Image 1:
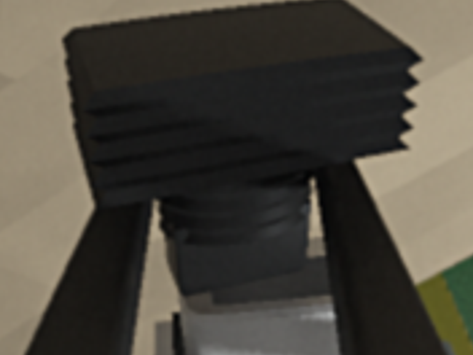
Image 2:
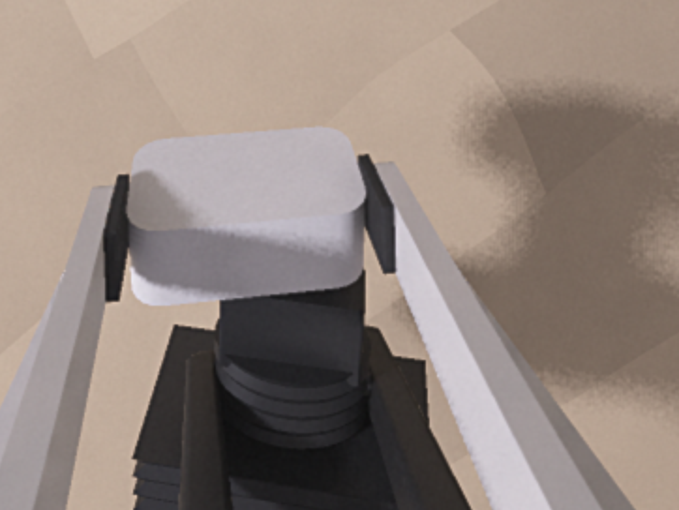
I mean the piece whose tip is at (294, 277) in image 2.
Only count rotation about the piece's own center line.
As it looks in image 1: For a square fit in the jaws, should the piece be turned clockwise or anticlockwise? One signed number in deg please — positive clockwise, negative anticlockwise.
19
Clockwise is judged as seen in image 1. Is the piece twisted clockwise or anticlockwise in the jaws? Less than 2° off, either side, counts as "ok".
anticlockwise
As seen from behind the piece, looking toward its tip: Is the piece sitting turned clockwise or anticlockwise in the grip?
anticlockwise
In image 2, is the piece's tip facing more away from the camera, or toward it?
toward
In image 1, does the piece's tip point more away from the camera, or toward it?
away
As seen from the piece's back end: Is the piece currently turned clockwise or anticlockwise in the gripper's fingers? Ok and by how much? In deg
19° anticlockwise
